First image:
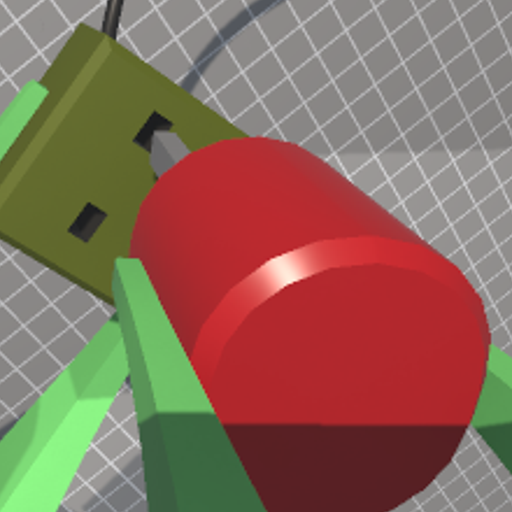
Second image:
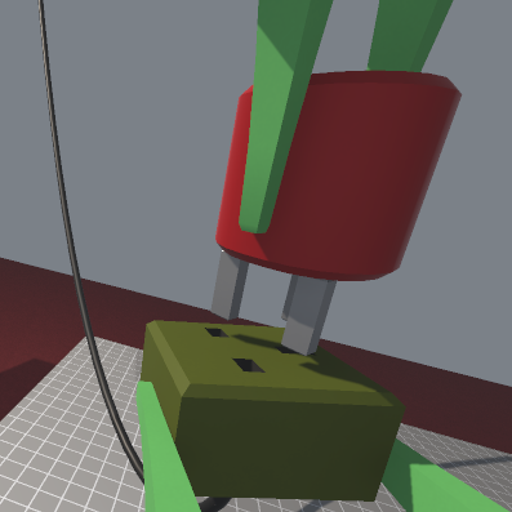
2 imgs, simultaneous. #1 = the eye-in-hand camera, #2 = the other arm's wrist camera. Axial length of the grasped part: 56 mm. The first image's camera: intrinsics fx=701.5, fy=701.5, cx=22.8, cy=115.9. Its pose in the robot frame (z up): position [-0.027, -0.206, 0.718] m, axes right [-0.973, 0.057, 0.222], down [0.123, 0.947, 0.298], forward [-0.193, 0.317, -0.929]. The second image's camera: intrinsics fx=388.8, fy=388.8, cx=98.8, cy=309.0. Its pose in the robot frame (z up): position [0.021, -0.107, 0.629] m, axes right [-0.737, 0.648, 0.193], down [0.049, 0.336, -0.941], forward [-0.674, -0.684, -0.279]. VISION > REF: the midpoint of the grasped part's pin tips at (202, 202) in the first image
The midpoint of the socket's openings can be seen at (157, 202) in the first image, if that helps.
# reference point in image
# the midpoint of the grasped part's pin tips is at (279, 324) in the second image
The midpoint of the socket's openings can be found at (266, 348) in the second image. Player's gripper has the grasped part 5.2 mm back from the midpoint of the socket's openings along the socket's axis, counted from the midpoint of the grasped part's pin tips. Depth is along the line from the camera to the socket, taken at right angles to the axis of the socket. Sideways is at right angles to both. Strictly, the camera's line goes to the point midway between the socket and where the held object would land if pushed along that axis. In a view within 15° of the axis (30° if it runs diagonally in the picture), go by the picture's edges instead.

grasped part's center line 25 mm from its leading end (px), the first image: (248, 268)
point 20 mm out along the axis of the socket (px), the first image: (193, 242)
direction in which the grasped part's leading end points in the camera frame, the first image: [-0.05, -0.30, 0.95]
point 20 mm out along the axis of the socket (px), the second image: (282, 273)
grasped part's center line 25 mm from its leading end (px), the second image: (303, 231)
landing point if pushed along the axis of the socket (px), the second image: (275, 342)
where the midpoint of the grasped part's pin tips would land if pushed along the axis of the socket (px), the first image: (192, 193)
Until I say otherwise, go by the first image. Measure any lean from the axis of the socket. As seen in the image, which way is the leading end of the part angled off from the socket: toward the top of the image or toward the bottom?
top
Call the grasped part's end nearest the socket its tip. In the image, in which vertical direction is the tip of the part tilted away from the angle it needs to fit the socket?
Up
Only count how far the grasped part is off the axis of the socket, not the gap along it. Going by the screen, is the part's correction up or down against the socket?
The correction is down on the screen.
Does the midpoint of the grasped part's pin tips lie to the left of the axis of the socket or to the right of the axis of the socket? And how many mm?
right, 7.3 mm
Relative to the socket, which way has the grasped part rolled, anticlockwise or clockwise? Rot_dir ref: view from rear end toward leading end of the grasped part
anticlockwise
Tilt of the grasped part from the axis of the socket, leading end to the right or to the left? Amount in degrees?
right, 5 deg
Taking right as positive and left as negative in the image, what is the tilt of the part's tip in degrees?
5°
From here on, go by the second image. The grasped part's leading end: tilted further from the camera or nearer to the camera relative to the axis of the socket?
further
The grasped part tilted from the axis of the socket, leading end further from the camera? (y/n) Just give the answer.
yes
